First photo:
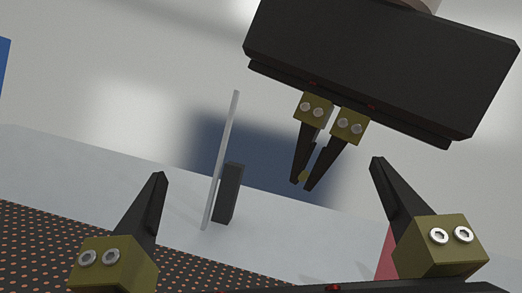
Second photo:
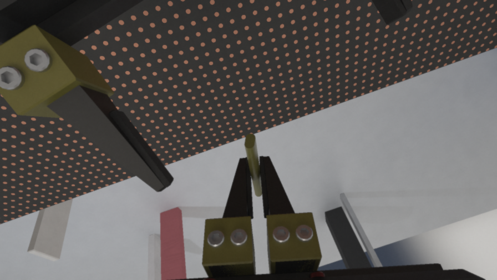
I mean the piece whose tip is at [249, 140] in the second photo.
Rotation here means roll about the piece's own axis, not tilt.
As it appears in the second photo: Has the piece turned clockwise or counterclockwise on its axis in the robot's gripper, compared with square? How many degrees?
11° clockwise
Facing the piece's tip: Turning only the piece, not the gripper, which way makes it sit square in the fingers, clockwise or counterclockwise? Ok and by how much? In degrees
11° counterclockwise
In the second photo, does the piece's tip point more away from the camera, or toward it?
toward
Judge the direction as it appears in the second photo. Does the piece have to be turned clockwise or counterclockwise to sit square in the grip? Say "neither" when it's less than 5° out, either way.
counterclockwise
